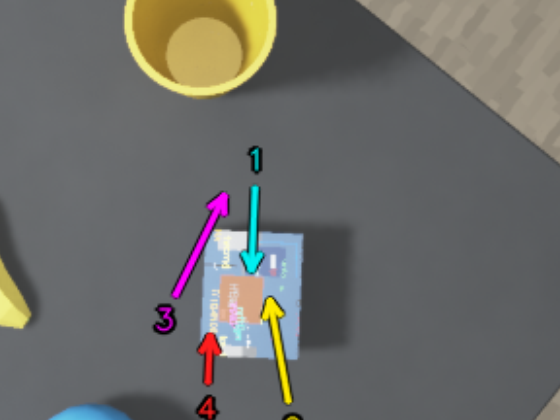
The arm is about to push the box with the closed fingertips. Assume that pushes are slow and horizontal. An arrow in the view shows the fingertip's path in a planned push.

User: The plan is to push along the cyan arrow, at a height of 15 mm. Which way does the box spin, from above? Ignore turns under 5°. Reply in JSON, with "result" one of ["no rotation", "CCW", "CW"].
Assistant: {"result": "no rotation"}
